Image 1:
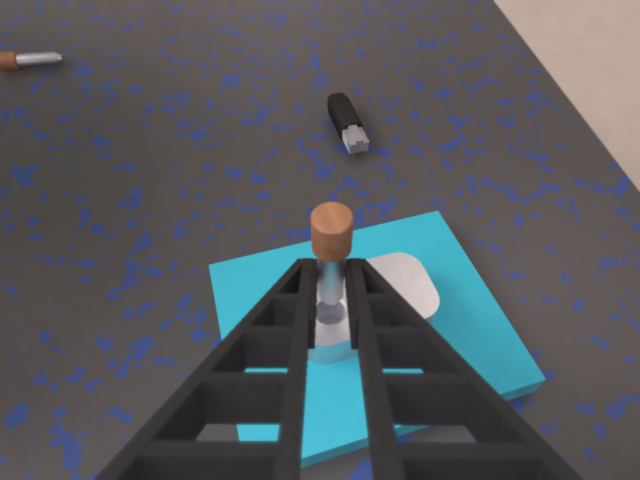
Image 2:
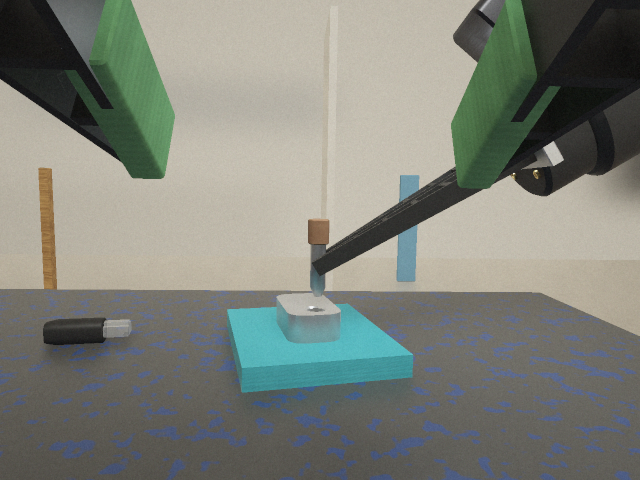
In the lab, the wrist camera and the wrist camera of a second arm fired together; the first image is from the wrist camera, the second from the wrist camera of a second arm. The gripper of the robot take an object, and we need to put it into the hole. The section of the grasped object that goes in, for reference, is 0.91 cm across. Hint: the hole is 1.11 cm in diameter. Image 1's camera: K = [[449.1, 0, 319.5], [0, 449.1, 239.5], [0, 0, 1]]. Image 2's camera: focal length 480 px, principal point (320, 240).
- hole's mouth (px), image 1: (330, 309)
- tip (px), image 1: (330, 300)
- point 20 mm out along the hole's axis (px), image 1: (330, 279)
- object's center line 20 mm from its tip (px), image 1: (331, 268)
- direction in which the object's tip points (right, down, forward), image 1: [0.01, 0.64, 0.77]
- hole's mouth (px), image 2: (315, 308)
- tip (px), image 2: (317, 296)
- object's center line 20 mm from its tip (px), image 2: (318, 262)
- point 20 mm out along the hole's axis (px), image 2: (316, 275)
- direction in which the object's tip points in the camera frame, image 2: [-0.02, 0.99, 0.11]
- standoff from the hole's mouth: 7.7 mm
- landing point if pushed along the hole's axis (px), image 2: (317, 308)
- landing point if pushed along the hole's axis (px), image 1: (330, 311)

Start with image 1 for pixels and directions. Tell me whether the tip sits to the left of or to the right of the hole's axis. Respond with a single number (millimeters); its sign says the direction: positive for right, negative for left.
0.1

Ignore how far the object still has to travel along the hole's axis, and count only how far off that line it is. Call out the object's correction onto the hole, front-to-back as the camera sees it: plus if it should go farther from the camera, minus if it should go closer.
+0.9 mm

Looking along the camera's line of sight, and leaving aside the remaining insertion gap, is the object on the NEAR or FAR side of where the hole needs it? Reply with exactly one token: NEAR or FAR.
NEAR

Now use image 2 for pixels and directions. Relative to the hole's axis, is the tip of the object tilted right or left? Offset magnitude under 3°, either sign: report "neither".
neither

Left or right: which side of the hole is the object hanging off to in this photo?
right

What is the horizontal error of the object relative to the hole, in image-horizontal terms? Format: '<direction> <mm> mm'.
right 0.9 mm
